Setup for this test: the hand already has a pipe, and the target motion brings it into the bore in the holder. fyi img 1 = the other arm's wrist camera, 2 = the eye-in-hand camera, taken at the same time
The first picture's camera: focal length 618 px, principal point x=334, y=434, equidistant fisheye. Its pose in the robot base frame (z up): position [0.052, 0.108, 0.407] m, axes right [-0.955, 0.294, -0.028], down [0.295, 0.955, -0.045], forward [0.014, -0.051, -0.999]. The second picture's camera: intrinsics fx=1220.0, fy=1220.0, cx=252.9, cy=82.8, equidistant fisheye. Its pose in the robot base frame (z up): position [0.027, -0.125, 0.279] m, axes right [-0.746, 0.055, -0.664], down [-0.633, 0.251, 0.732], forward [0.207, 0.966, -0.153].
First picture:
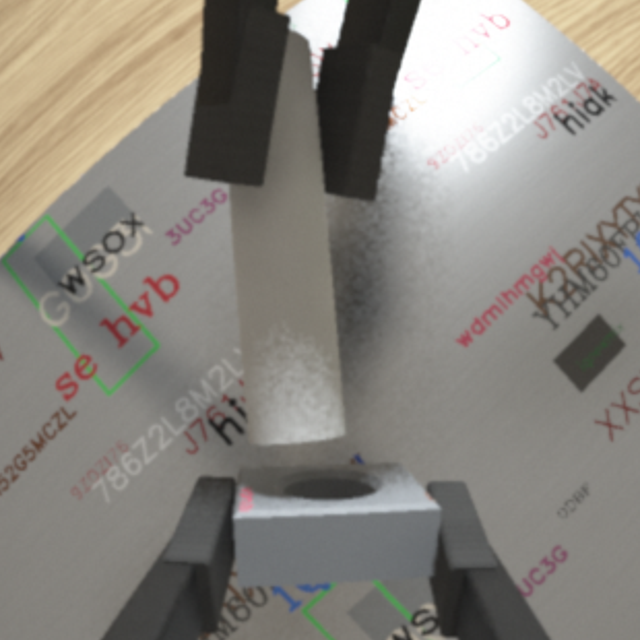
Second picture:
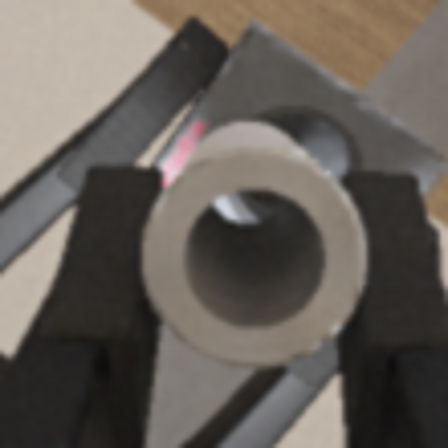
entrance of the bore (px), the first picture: x=328, y=483
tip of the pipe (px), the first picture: x=297, y=437
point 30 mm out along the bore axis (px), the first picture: x=328, y=365
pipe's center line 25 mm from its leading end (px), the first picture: x=288, y=334
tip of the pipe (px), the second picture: x=247, y=184
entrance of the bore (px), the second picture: x=293, y=175
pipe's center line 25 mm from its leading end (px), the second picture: x=248, y=195
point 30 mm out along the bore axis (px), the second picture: x=298, y=211
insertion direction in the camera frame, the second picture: [0.00, -0.14, 0.99]
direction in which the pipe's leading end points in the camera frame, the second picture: [-0.01, 0.01, 1.00]
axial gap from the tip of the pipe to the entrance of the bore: 13.0 mm
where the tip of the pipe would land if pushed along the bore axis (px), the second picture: x=248, y=169
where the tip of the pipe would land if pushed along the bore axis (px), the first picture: x=298, y=489
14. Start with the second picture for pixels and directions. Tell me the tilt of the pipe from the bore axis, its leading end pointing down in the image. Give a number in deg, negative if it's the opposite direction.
8
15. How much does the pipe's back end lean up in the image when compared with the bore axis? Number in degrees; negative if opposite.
8
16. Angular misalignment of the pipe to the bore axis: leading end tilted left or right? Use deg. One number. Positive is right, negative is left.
-1
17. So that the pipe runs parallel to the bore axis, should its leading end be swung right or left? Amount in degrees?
1° right
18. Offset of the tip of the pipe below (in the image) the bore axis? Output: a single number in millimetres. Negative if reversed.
-1.1
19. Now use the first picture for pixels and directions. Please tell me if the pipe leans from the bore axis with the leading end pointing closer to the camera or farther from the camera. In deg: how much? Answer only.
7° closer
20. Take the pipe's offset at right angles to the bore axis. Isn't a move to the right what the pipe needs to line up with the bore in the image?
Yes
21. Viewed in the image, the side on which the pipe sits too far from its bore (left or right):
Left
